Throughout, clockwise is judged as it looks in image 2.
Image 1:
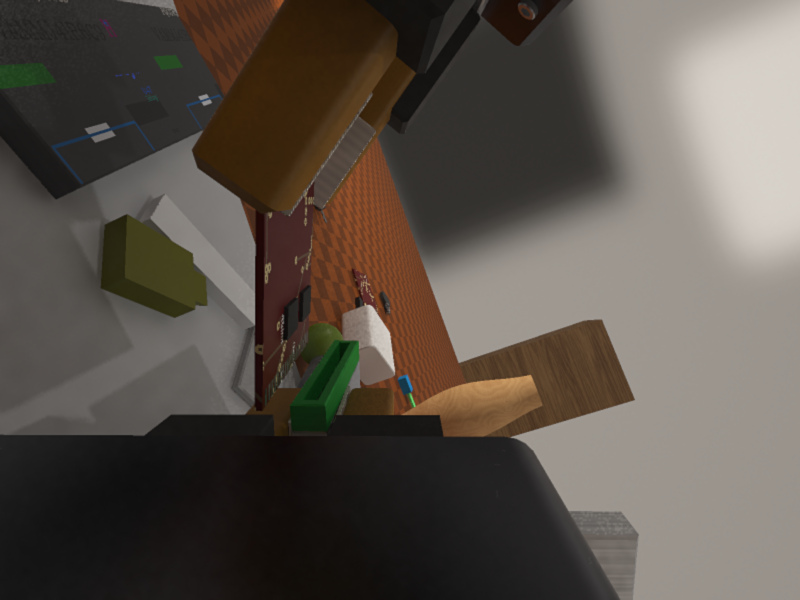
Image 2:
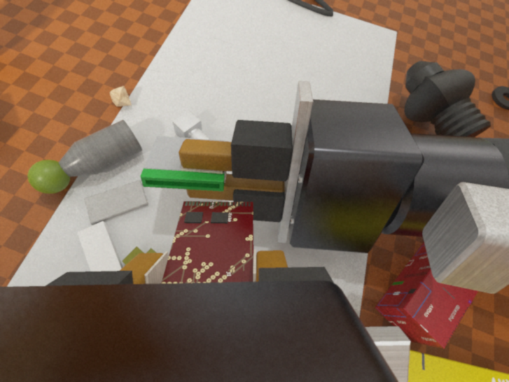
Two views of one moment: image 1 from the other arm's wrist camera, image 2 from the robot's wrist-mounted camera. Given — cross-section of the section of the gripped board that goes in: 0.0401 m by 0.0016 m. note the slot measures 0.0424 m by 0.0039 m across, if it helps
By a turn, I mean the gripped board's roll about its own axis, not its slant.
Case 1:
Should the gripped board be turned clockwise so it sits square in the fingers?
No
